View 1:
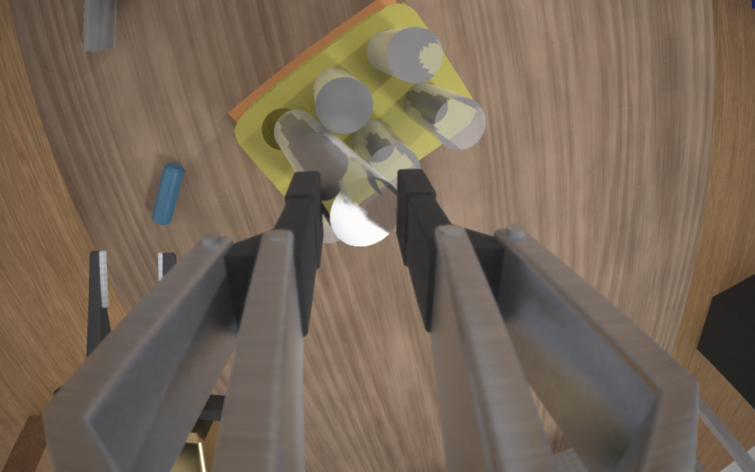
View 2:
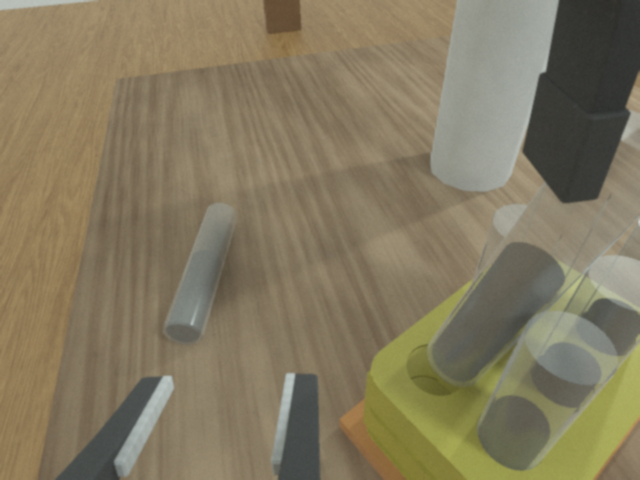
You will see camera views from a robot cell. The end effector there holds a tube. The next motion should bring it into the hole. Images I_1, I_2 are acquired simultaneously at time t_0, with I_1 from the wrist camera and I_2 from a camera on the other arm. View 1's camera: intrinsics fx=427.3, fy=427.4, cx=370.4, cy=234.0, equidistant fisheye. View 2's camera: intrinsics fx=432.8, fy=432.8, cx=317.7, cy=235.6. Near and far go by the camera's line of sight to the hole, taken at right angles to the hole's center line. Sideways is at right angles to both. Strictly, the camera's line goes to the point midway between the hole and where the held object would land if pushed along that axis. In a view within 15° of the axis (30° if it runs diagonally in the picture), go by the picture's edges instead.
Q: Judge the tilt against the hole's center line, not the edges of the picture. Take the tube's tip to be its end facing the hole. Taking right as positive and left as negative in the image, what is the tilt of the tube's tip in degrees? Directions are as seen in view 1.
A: -12.9°

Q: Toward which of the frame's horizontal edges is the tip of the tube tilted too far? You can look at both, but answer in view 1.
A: Toward the top edge

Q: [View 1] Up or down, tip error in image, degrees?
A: Up 2.7°

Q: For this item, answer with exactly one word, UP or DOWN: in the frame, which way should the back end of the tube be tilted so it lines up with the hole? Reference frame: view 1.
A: UP

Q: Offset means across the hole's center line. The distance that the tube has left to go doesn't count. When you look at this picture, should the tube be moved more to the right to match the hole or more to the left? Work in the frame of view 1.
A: left
